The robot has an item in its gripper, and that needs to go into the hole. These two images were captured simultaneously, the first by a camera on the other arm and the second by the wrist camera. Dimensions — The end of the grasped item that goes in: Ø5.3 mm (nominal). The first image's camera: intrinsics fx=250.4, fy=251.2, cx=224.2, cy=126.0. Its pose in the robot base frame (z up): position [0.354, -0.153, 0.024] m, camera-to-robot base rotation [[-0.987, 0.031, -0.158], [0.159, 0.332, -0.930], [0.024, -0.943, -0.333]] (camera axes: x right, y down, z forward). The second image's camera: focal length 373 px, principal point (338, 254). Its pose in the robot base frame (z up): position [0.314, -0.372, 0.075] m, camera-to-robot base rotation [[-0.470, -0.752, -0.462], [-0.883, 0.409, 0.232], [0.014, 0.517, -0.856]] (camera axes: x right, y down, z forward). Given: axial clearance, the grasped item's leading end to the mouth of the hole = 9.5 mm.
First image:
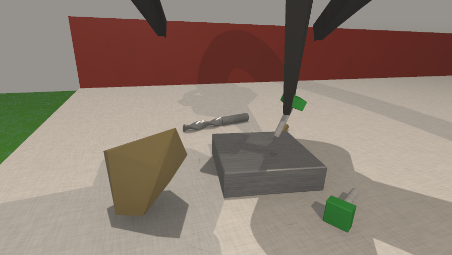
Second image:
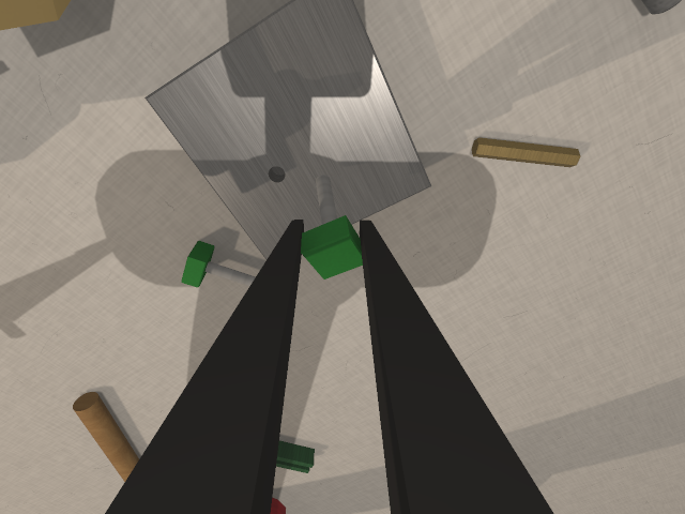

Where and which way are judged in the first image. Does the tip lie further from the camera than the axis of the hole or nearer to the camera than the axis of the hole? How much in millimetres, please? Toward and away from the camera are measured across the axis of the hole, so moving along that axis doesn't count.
18 mm further
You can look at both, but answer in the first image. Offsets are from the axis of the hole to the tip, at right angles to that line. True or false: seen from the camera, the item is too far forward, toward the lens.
False
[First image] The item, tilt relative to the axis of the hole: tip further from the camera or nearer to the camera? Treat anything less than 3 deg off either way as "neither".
nearer
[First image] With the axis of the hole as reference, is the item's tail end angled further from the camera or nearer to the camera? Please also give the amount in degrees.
5 deg further
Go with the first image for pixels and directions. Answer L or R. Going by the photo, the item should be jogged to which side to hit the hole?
L
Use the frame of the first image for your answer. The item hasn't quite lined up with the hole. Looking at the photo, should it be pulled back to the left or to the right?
It should be pulled back to the left.
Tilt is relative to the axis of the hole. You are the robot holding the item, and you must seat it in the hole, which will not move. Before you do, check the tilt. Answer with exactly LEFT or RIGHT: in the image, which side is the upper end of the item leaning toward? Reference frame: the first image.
RIGHT
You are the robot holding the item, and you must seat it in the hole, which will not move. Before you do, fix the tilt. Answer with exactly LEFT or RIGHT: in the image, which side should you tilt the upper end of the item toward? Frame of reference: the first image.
LEFT
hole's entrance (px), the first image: (273, 154)
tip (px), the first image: (276, 135)
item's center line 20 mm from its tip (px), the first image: (286, 115)
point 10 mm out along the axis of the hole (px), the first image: (274, 142)
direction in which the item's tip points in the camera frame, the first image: [-0.36, 0.88, 0.30]
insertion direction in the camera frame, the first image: [-0.02, 0.94, 0.33]
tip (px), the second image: (322, 180)
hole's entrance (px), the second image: (276, 174)
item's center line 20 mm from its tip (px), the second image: (329, 219)
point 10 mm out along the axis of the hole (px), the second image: (273, 183)
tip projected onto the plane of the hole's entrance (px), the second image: (323, 172)
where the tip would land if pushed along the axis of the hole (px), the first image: (275, 145)
